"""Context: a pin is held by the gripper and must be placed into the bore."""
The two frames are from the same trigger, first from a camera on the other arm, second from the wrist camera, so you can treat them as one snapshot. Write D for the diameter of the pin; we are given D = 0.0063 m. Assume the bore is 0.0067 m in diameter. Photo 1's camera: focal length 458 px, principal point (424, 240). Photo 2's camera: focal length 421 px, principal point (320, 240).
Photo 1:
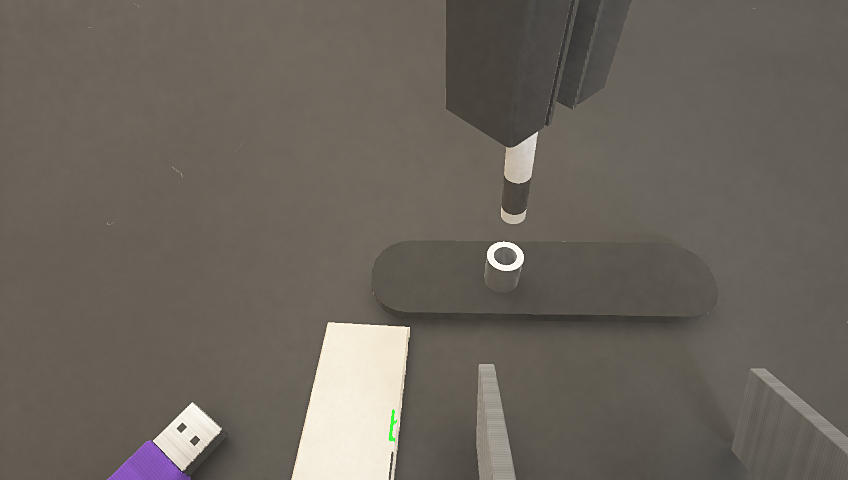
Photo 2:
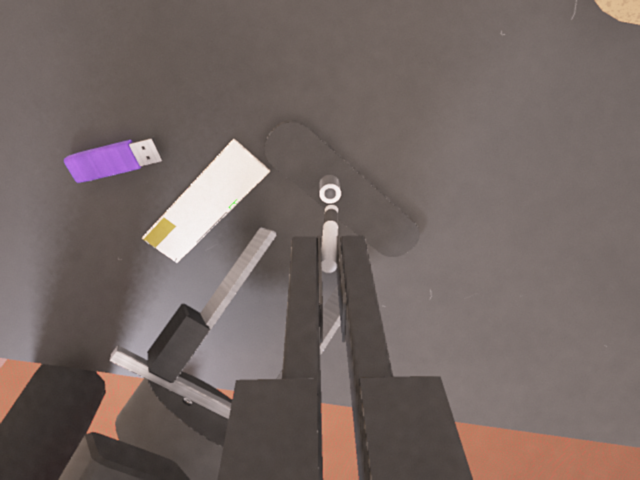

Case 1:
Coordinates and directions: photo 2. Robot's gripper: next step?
Tilt the pin's tail end 4 deg right, pivoting on its tip. Then push it straight in.
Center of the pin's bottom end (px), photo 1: (513, 214)
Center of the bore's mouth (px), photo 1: (505, 255)
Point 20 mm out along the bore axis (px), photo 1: (514, 209)
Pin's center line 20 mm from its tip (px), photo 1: (519, 157)
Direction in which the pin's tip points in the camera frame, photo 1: [0.08, 0.60, 0.80]
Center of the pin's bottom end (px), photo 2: (331, 210)
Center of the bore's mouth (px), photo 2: (330, 193)
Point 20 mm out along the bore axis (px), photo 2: (331, 213)
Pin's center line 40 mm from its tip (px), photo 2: (328, 259)
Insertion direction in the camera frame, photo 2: [-0.02, -0.54, 0.84]
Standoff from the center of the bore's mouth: 17.9 mm
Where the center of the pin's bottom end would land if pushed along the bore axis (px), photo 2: (330, 193)
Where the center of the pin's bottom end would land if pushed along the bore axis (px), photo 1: (505, 255)
